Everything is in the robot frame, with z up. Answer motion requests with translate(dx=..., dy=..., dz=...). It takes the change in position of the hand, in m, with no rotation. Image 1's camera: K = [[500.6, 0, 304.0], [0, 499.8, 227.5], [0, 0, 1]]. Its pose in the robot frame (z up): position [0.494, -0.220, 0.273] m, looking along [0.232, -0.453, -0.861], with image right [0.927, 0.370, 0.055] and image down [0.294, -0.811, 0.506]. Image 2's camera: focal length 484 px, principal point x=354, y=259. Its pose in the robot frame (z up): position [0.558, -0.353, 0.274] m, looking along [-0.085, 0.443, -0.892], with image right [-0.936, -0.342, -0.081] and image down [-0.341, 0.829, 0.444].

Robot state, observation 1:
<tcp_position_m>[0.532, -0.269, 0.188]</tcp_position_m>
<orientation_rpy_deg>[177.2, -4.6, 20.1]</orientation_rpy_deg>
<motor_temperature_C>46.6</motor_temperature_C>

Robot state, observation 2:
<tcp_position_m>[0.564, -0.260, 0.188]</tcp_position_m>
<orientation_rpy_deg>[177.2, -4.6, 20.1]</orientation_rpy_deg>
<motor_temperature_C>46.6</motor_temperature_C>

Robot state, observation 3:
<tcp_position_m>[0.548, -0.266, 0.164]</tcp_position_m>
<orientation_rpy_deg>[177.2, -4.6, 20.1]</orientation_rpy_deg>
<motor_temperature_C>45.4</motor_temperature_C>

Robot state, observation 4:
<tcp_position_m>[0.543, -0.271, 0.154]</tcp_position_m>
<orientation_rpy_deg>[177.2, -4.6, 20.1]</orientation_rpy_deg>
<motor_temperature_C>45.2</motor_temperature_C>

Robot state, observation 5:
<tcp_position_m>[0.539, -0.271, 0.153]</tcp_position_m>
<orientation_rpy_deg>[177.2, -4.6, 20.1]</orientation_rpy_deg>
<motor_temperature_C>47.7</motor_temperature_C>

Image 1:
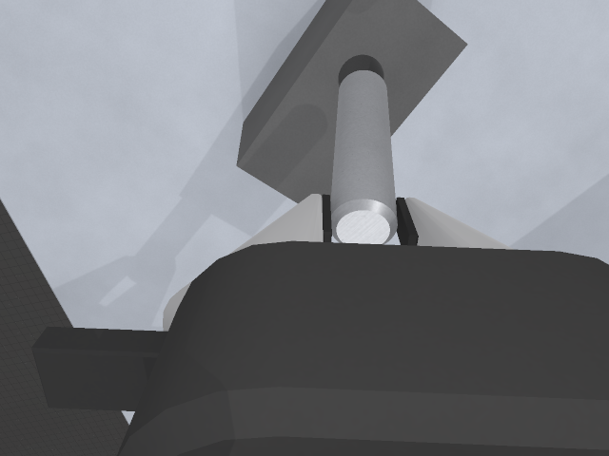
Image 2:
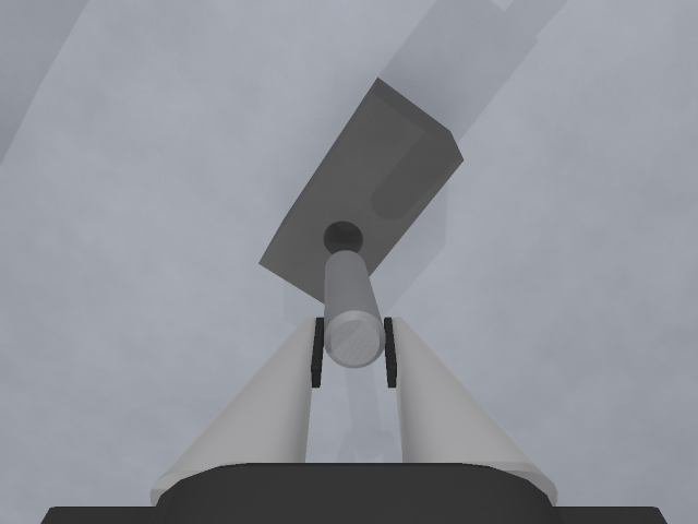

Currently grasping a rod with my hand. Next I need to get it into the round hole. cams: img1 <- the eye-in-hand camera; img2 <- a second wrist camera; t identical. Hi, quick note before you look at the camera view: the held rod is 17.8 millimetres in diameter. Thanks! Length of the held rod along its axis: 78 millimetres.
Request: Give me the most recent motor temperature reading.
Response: 47.7 C
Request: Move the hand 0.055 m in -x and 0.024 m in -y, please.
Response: translate(dx=-0.055, dy=-0.024, dz=0.000)
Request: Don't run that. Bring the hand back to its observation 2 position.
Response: translate(dx=0.025, dy=0.011, dz=0.035)
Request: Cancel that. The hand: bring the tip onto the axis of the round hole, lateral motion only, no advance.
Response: translate(dx=0.004, dy=-0.001, dz=0.000)
